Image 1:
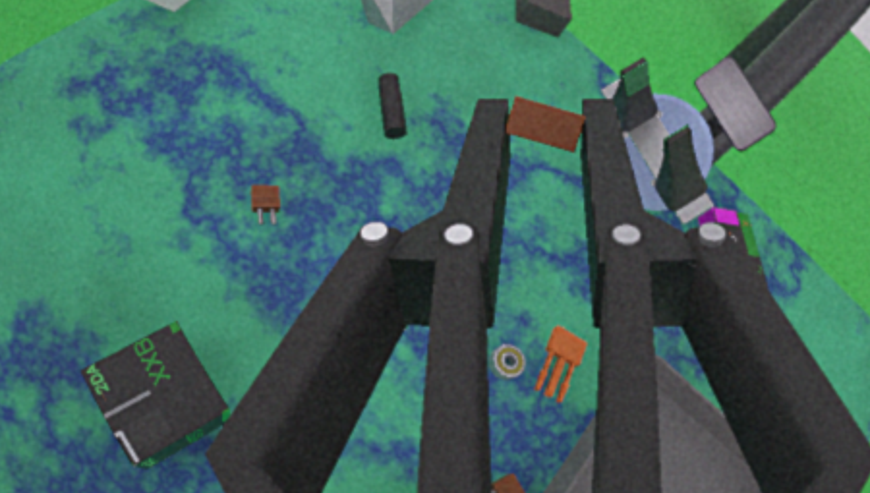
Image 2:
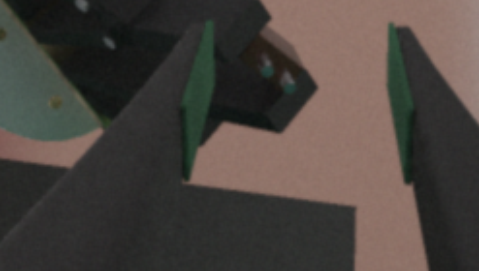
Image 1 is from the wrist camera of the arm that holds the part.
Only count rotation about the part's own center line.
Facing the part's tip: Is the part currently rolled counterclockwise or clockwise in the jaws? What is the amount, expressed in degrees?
16° counterclockwise

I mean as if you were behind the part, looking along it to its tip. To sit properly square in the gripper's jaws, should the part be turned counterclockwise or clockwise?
counterclockwise

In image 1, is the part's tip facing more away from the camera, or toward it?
away
